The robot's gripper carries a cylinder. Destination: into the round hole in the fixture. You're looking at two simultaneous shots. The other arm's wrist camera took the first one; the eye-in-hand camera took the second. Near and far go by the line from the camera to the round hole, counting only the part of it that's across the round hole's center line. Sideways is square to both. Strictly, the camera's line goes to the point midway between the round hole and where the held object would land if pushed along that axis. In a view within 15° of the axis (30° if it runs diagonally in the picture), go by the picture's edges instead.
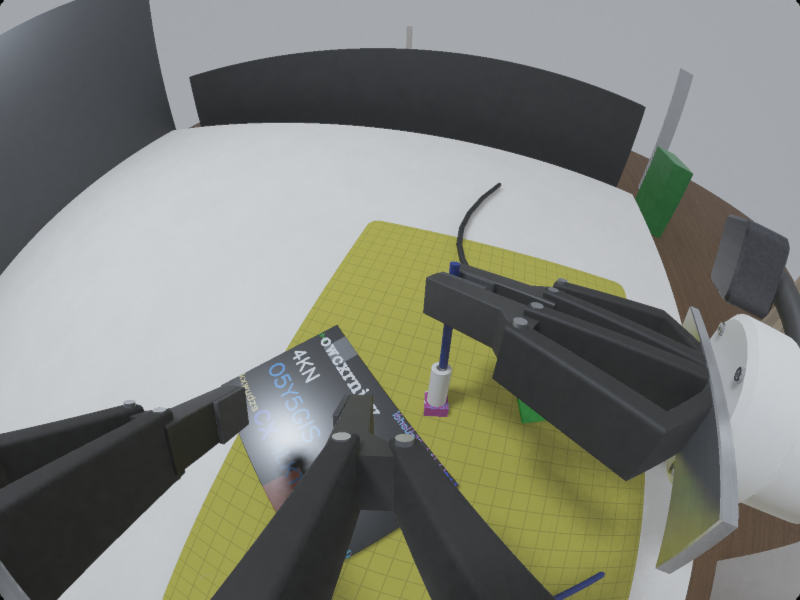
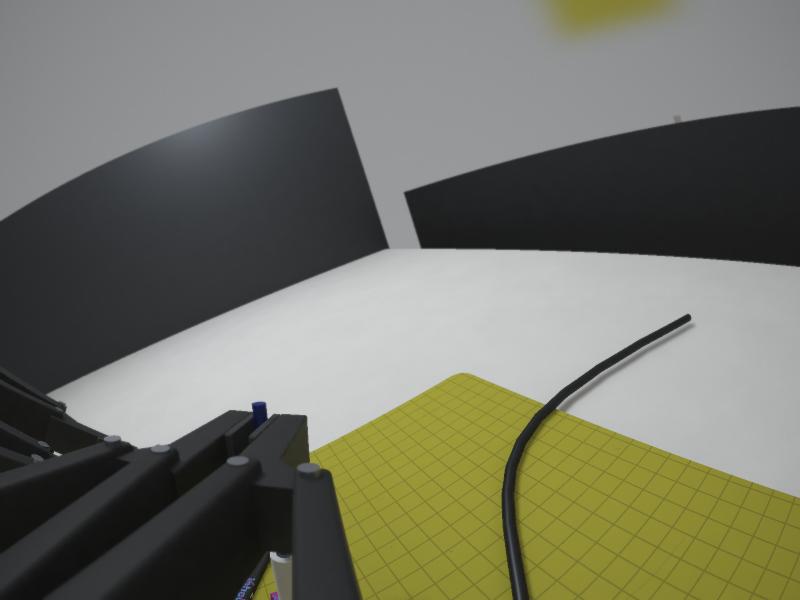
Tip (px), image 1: [442, 368]
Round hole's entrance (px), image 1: [441, 367]
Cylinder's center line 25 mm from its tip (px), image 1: [448, 327]
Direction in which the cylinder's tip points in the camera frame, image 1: [-0.02, 0.88, 0.48]
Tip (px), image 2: [283, 553]
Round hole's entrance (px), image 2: [284, 553]
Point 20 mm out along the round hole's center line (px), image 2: [277, 507]
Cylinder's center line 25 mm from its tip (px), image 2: [272, 495]
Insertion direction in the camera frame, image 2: [0.00, 1.00, 0.01]
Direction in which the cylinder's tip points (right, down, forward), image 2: [0.04, 1.00, 0.01]
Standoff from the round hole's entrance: 0.2 mm
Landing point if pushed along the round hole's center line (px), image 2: [283, 554]
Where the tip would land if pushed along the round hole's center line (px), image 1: [442, 368]
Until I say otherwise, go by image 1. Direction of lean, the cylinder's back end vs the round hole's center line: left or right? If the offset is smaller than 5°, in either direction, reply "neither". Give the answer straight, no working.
neither
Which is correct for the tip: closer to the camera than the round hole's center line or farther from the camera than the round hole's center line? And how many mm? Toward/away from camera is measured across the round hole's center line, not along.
0.4 mm closer
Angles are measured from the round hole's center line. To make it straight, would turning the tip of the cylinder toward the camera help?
Yes
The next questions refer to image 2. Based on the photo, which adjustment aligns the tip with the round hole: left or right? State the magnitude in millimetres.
0.3 mm right
